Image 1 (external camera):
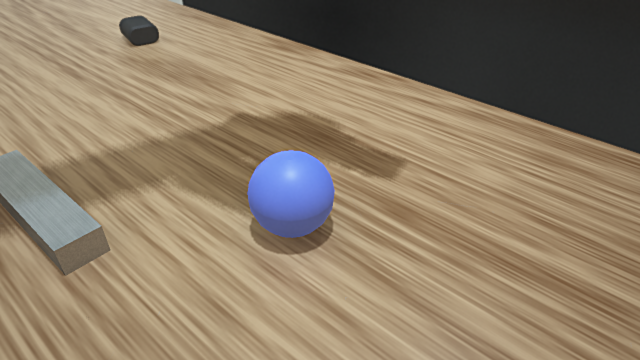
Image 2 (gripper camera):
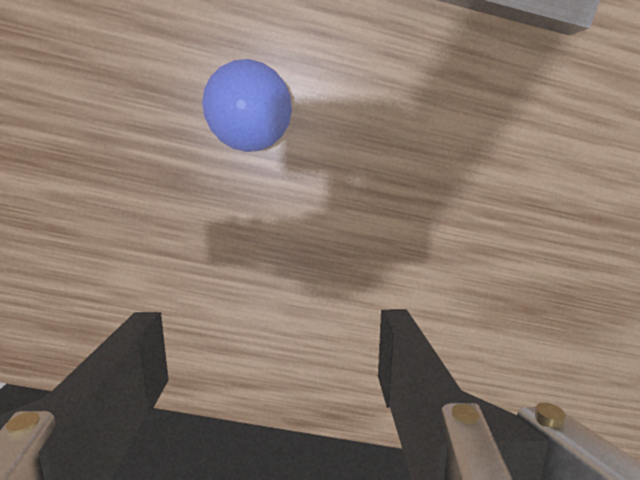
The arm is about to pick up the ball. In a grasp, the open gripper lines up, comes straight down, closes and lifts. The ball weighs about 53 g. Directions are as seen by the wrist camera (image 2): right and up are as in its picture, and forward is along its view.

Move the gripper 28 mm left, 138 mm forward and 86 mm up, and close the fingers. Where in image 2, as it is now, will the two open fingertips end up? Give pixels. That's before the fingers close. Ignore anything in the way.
[204, 153] and [303, 153]

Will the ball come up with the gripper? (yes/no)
no

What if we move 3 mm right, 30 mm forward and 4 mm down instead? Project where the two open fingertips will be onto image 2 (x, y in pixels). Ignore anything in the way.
[205, 335] and [375, 333]

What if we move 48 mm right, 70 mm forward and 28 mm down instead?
[326, 366] and [459, 364]

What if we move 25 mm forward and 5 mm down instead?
[192, 340] and [368, 338]

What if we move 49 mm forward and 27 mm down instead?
[210, 380] and [361, 377]

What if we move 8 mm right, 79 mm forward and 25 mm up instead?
[244, 252] and [372, 251]
